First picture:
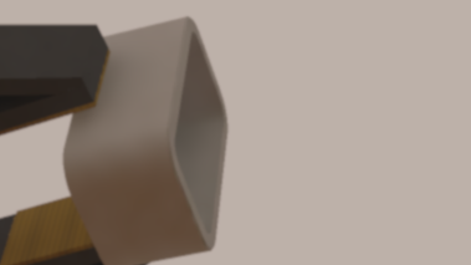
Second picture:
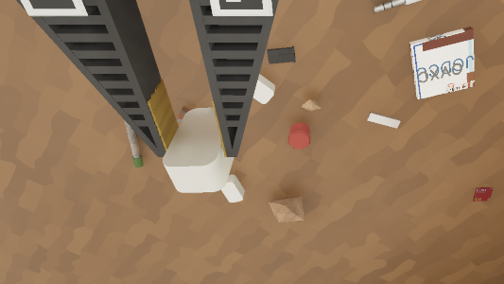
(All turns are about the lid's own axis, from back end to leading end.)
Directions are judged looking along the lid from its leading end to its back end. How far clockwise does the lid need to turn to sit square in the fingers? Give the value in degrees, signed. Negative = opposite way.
2.0
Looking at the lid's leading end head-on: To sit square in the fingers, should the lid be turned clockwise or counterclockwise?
clockwise
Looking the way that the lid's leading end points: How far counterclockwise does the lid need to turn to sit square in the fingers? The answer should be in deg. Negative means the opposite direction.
2.0
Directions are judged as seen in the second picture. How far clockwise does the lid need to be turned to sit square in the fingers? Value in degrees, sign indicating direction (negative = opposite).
-2.0
